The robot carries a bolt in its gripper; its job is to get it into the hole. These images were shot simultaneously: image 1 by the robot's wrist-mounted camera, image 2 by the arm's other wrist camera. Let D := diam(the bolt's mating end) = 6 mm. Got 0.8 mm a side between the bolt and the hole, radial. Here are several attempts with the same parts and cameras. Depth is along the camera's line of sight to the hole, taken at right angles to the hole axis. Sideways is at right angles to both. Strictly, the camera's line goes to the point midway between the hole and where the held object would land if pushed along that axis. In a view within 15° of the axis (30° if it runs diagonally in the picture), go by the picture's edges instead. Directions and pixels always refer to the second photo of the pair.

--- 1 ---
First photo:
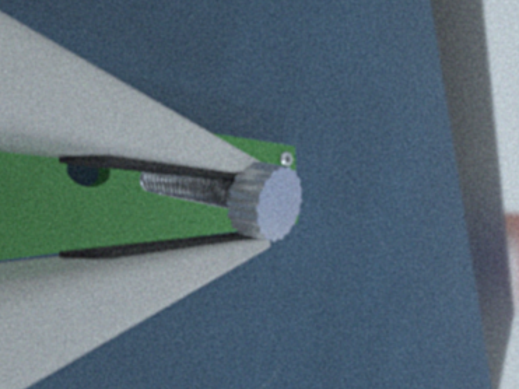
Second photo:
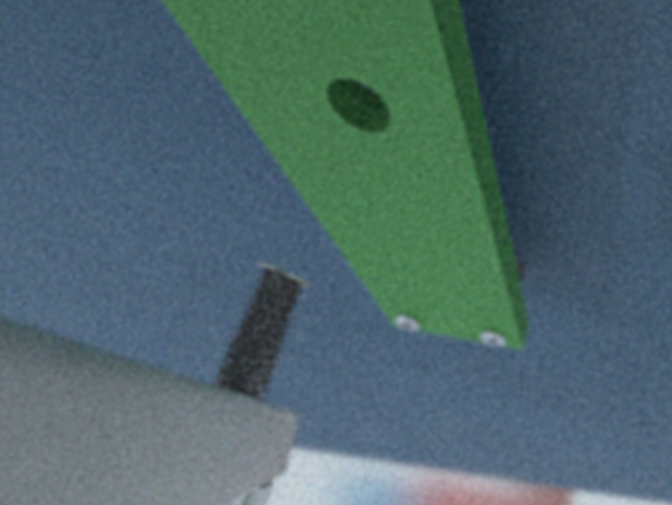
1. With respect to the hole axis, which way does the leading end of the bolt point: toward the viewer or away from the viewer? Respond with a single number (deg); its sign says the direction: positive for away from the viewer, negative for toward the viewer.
-19

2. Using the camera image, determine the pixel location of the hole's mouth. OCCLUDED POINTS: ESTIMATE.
(359, 107)

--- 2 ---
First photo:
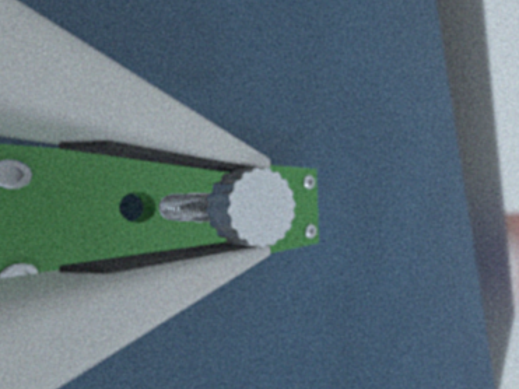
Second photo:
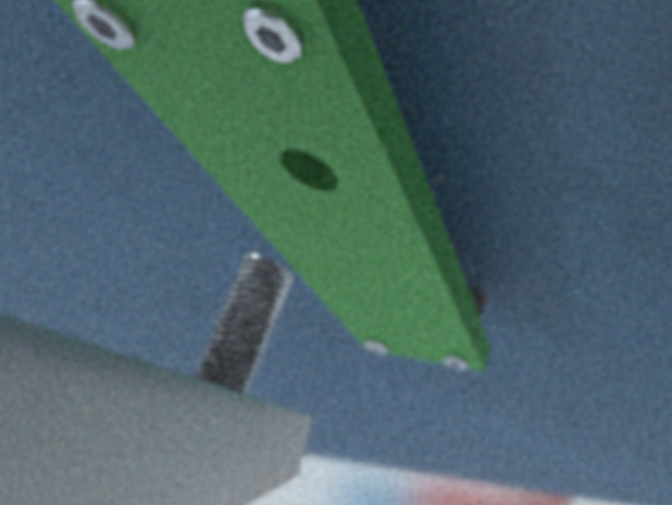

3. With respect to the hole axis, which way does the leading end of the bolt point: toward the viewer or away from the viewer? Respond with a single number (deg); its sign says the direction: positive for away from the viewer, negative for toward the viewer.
0

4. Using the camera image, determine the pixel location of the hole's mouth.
(309, 171)

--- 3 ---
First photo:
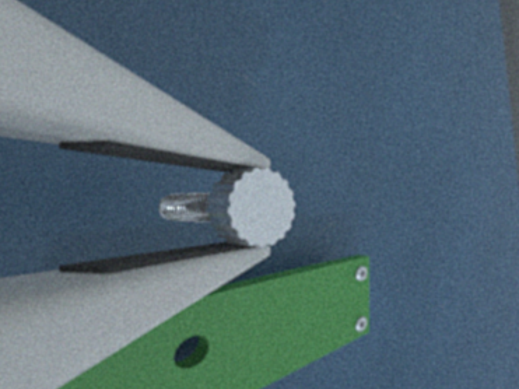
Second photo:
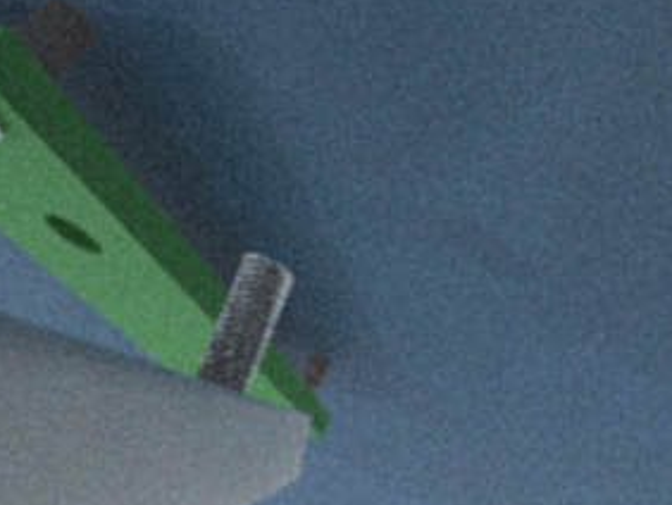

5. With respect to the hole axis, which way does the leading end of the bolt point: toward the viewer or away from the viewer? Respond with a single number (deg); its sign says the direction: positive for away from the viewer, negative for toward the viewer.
-4

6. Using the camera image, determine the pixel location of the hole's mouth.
(73, 235)
